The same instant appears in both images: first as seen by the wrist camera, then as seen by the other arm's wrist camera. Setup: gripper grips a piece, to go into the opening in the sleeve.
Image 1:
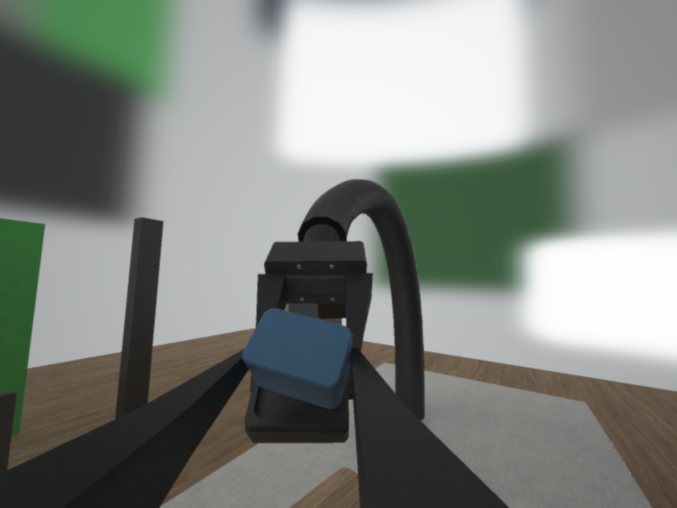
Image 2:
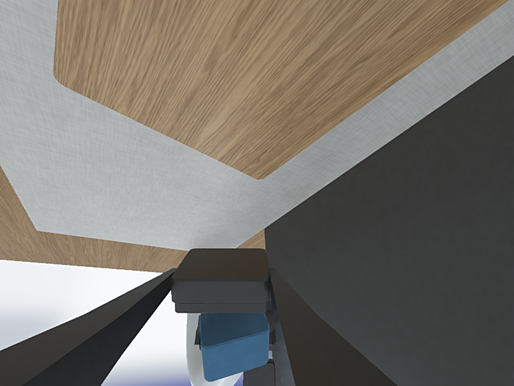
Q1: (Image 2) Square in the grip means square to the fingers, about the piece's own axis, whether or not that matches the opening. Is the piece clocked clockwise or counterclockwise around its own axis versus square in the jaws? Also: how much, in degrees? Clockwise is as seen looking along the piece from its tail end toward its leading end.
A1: Clockwise, 16°

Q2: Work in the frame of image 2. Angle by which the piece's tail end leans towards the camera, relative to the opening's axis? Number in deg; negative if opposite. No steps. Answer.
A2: -7

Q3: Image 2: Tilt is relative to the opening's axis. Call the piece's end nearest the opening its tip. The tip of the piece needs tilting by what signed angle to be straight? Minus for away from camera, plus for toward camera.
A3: -7°

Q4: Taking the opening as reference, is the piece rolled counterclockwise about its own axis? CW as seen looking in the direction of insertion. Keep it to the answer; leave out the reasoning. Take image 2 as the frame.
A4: No
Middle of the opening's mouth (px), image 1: [299, 388]
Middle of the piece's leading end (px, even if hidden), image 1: [305, 369]
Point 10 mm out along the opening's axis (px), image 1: [297, 381]
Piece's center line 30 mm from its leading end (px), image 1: [299, 346]
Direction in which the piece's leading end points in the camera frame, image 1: [0.01, 0.69, 0.73]
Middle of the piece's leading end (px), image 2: [233, 320]
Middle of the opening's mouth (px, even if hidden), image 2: [225, 292]
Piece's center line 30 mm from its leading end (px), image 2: [234, 349]
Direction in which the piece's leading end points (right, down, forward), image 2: [0.01, -0.95, -0.30]
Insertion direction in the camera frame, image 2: [0.01, -0.98, -0.18]
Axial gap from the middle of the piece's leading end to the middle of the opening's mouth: 22.9 mm
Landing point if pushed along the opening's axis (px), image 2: [233, 292]
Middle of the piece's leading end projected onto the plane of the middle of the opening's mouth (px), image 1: [308, 388]
